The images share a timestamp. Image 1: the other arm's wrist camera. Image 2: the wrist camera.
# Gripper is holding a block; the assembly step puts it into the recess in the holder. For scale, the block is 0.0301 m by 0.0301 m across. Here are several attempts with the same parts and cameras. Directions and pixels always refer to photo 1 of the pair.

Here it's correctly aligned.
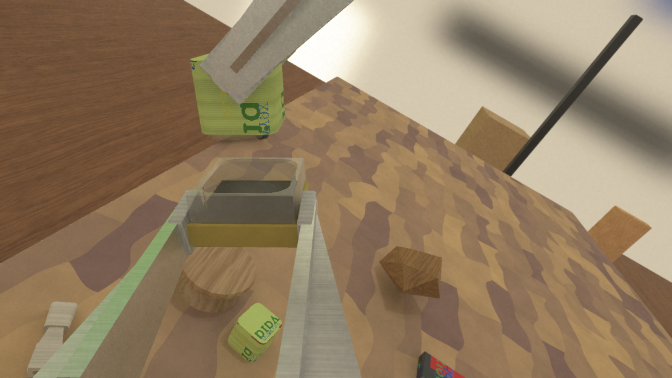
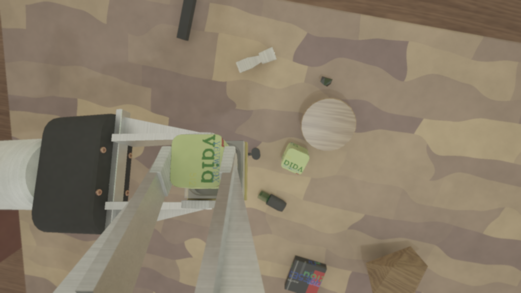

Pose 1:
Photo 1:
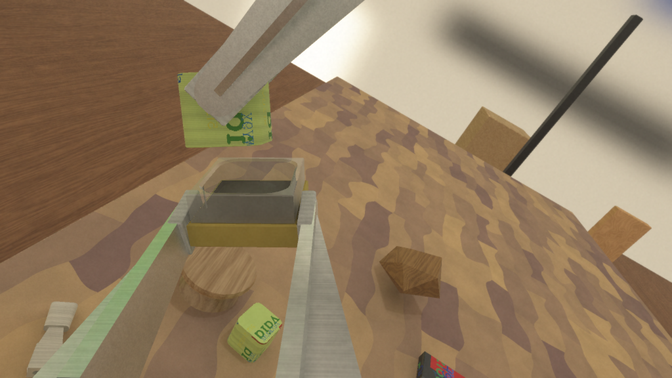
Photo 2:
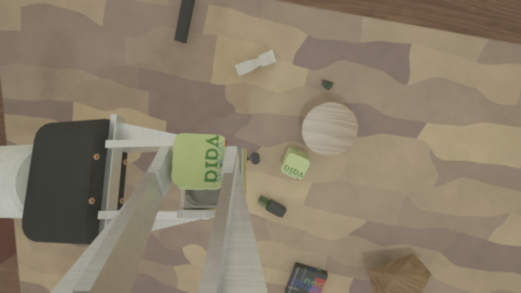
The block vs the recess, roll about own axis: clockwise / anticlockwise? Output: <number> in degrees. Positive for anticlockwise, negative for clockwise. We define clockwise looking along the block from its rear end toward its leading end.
0.0

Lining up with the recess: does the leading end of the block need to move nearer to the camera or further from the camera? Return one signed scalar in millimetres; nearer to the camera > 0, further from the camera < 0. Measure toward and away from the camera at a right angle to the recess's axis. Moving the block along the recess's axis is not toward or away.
-2.6

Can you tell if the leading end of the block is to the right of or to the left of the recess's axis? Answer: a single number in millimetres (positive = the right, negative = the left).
-6.6

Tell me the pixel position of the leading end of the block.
(232, 143)
